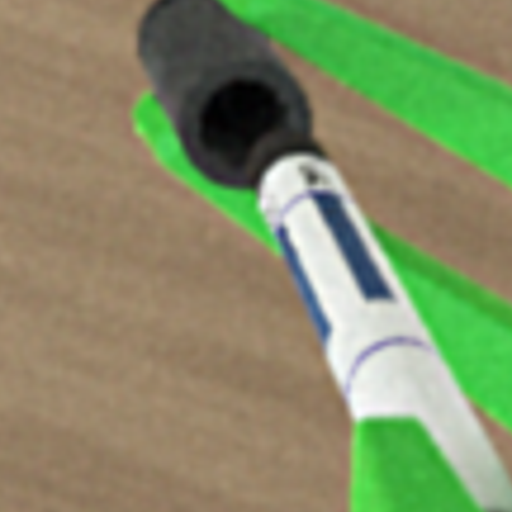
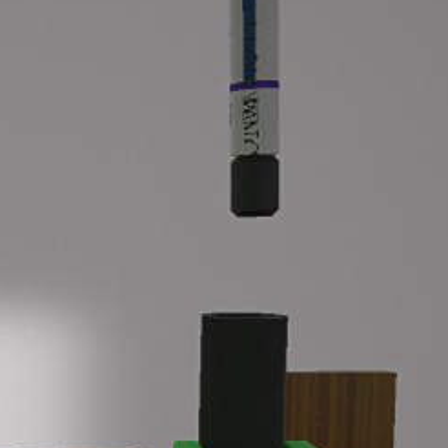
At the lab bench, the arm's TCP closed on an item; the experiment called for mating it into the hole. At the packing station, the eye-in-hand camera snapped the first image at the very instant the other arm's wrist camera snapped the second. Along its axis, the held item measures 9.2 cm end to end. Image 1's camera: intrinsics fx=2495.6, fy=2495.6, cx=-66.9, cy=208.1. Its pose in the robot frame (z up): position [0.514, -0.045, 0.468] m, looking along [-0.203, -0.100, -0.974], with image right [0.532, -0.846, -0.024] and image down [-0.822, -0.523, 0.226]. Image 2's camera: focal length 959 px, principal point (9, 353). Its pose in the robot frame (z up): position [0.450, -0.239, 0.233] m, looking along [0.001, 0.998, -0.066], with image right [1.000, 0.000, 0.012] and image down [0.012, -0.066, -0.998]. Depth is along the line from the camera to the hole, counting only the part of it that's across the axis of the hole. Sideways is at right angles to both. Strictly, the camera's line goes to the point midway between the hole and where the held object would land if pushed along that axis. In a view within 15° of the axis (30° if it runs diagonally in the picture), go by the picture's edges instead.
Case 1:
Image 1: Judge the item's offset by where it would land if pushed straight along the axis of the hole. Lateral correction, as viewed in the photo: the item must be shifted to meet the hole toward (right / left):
Left

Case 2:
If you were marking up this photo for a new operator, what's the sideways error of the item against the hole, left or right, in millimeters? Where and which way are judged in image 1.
Right, 1.3 mm

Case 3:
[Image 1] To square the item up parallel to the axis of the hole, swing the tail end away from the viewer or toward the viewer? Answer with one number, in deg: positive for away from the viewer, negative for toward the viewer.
-3

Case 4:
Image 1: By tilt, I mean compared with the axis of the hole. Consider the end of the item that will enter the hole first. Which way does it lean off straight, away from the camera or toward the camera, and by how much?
Toward the camera, 3°

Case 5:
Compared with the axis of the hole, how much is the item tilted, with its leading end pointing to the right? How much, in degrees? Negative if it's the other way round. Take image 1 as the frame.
2

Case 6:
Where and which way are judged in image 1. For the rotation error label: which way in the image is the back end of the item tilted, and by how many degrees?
Left, 2°

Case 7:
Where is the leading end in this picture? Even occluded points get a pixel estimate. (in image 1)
(285, 163)

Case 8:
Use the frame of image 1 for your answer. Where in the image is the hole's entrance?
(245, 125)

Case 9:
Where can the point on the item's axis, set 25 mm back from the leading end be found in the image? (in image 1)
(331, 255)

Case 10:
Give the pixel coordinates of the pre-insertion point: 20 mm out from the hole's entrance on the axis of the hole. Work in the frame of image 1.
(276, 177)

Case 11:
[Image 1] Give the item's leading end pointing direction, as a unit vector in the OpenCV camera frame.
[-0.02, -0.32, 0.95]

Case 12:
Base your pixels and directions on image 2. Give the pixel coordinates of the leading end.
(255, 216)

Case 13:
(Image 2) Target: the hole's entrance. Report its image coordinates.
(244, 315)

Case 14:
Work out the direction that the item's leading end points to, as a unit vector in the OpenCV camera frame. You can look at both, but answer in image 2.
[0.04, 0.99, 0.15]

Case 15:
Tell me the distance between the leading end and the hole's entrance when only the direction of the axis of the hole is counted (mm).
15.2

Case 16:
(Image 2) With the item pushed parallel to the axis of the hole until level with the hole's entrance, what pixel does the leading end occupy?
(252, 316)

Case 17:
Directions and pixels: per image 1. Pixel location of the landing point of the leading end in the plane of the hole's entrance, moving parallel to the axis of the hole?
(261, 124)

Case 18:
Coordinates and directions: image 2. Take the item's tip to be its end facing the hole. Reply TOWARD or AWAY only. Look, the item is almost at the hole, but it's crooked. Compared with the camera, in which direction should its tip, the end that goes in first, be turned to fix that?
TOWARD

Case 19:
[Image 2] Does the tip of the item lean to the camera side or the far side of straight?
It leans to the far side, by 2°.
